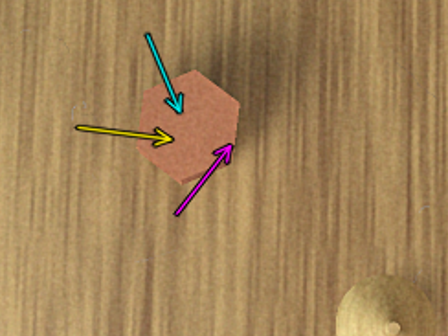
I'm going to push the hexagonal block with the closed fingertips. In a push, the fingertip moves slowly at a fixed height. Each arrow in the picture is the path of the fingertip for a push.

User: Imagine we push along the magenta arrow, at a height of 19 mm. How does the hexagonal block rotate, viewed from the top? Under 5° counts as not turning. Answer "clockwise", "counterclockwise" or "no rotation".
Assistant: counterclockwise

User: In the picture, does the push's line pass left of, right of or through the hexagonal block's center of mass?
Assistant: Right of it

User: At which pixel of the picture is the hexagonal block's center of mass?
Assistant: [188, 129]

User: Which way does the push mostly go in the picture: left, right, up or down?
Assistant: up

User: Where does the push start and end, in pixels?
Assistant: From [176, 214] to [230, 146]
